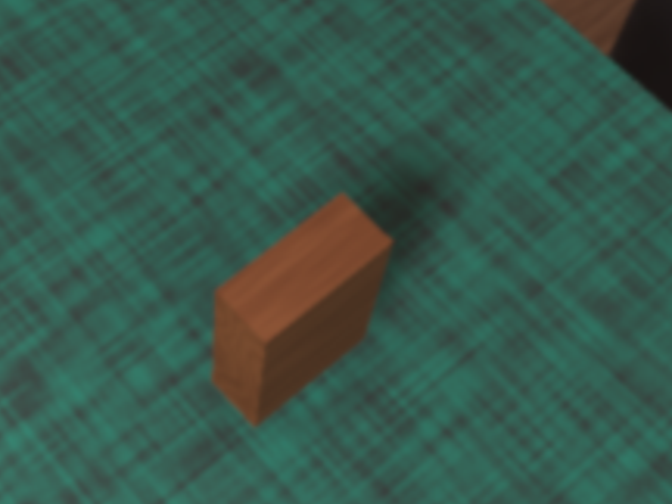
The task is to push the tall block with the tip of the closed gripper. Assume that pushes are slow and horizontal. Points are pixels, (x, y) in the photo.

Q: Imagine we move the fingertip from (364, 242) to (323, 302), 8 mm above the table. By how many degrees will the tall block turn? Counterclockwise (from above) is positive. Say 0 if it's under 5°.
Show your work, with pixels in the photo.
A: In the photo, it goes mostly down.
The center of mass is at (296, 316). Projected to the push's height, it's at (290, 351).
The push's line passes through the center of mass.
Pushing down, through the center of mass, slides it with almost no turn.
Answer: 0
